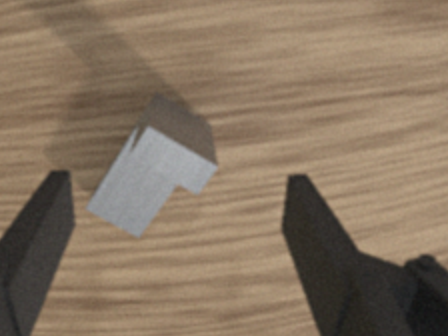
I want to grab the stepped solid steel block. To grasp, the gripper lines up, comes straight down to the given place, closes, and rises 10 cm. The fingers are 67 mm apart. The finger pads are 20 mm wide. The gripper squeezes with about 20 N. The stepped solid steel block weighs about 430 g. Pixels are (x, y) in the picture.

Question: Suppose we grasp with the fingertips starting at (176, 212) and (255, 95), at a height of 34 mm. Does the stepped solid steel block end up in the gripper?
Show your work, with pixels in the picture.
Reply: Way in: clear.
The fingers overlap it by 18 mm from their tips.
Width at the pads: 15 mm
Once gripped, the pads press on it head-on.
Weight: about 430 g
Center of mass: (155, 160), 23 mm horizontally from the middle of where it's gripped
The pads can hold that.
Answer: Yes
